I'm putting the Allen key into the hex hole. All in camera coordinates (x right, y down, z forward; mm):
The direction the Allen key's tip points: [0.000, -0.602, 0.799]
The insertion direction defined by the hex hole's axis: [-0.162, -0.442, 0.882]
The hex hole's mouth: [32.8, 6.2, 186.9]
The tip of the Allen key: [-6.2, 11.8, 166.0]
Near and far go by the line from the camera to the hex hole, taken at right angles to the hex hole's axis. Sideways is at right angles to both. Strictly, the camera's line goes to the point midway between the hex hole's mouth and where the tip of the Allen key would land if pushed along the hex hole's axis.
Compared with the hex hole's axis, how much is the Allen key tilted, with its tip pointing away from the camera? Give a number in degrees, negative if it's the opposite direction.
-6
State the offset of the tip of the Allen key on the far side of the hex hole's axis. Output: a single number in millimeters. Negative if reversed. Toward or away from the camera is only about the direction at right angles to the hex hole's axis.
-20.7
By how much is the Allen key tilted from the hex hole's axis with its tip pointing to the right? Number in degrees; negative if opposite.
13
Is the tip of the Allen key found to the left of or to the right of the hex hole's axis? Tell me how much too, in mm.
left, 36.7 mm
